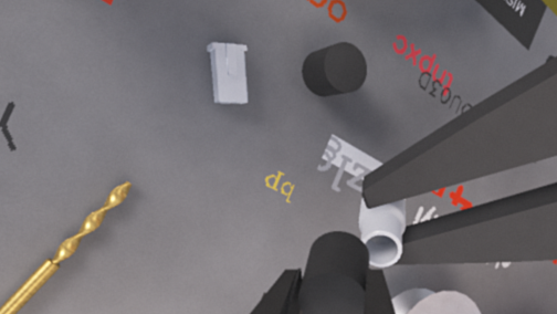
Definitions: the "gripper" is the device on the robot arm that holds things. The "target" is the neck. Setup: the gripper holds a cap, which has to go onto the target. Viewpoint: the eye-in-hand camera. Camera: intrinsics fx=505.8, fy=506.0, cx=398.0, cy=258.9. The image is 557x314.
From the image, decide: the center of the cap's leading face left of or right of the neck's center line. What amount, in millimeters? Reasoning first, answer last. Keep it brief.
Leading end at (339,256), neck at (380,249)
Gap along the axis ≈ 9.8 mm
Pushed straight on, it lands at (342,241)
Its miss has a component of 39.2 px left
Scale that way ≈ 3.01 px/mm
Offset = 39.2 / 3.01 = 13.0 mm
Final answer: Left, 13.0 mm
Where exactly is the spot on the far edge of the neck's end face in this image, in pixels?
(378,267)
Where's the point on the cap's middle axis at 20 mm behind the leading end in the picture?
(333,294)
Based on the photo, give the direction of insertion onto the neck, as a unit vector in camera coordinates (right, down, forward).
[0.00, -0.53, 0.85]
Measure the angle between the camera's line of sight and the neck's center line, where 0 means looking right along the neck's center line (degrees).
31 deg
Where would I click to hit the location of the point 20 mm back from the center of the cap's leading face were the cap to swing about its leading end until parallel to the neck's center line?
(332,294)
